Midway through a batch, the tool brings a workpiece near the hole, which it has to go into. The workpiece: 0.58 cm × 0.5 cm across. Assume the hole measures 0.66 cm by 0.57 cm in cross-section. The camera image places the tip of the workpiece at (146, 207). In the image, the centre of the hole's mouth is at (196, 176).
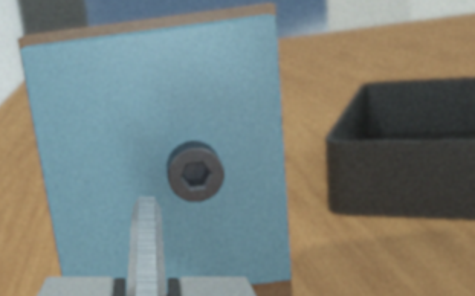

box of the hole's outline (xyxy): [183, 164, 209, 187]
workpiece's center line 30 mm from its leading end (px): (146, 275)
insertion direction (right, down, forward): [-0.02, -0.32, 0.95]
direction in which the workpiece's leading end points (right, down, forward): [0.00, -0.34, 0.94]
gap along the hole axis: 25.8 mm
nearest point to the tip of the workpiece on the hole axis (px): (208, 212)
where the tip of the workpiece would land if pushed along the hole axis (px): (144, 171)
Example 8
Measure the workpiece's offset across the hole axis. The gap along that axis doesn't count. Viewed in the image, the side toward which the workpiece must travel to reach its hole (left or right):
Right
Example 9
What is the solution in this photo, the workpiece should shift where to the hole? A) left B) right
B
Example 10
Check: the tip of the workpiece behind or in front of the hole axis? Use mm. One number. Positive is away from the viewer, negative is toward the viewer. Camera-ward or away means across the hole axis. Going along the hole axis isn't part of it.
-3.7
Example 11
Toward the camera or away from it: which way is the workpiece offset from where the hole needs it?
Toward
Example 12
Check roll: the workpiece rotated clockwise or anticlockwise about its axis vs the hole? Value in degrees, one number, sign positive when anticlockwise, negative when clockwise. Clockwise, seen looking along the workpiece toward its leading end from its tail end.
-7.2
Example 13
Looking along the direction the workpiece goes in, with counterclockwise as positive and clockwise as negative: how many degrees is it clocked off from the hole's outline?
-7.2°
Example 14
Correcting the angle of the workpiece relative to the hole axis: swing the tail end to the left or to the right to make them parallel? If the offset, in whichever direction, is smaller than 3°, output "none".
none
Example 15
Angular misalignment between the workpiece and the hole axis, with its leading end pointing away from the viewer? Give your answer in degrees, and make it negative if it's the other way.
-1.0
